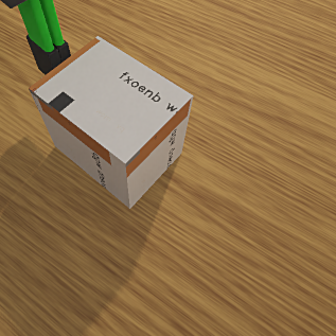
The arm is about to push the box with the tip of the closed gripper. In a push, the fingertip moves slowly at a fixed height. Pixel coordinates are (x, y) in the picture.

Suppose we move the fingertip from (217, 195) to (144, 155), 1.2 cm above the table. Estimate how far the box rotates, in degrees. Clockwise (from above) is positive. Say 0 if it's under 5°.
0
